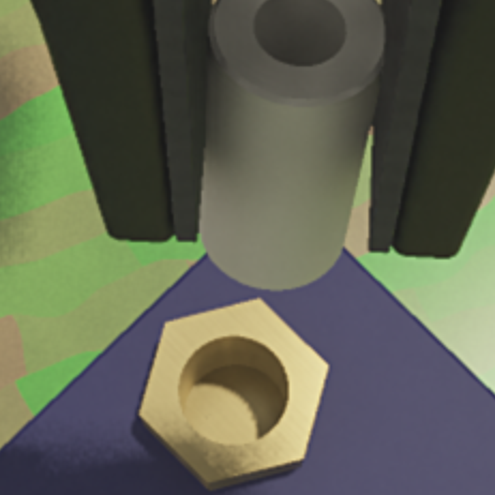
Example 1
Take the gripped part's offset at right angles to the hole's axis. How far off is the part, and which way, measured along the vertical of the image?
1.0 mm toward the bottom
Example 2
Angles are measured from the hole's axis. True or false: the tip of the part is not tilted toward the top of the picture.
True
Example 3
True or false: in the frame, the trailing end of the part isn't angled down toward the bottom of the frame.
True
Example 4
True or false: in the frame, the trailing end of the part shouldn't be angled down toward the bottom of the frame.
False
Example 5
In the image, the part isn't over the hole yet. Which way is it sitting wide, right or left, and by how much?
Right, 5.0 mm
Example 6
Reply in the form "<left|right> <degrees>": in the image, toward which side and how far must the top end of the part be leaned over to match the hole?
left 4
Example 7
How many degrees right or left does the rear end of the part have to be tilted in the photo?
4° left.
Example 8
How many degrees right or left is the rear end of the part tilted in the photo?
4° right.
